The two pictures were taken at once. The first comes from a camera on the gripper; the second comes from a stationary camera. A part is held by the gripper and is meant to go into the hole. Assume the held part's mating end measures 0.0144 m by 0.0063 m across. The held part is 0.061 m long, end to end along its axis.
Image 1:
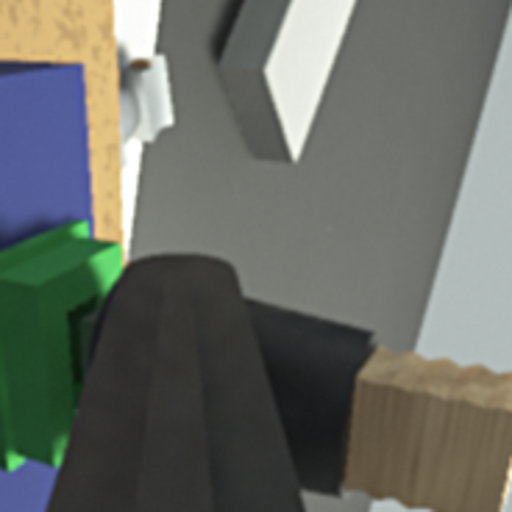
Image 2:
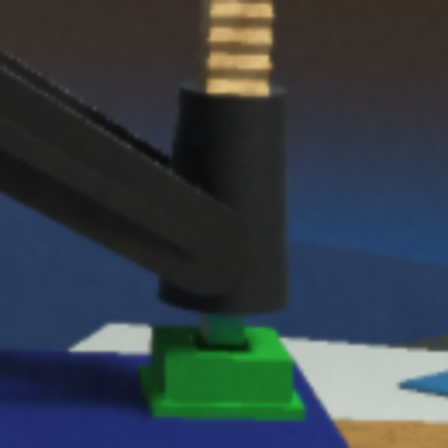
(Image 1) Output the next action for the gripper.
It's lined up and straight, so slide it straight in.
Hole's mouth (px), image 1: (88, 354)
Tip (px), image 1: (93, 355)
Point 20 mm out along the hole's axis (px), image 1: (204, 381)
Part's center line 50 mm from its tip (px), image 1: (420, 431)
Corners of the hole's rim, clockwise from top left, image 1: (69, 314), (100, 295), (106, 389), (77, 411)
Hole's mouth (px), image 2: (221, 342)
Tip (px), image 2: (221, 337)
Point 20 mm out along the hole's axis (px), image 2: (226, 226)
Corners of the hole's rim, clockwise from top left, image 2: (192, 333), (239, 334), (250, 352), (201, 350)
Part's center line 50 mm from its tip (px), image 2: (234, 41)
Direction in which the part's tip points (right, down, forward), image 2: [-0.05, 0.95, 0.30]
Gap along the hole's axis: 1 mm
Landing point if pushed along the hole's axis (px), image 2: (221, 342)
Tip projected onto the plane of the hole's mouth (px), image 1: (88, 354)
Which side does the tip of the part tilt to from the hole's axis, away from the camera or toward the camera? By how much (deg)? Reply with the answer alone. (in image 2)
0 deg
